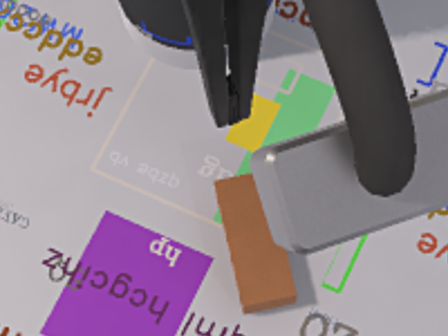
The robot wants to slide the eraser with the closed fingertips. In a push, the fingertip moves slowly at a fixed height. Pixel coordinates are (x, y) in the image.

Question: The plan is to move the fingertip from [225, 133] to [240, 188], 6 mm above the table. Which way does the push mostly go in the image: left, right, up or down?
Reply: down

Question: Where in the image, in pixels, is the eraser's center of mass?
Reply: [254, 242]

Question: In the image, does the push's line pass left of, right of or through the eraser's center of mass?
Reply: Through it

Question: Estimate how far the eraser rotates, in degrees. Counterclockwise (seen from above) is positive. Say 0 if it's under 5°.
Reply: 0
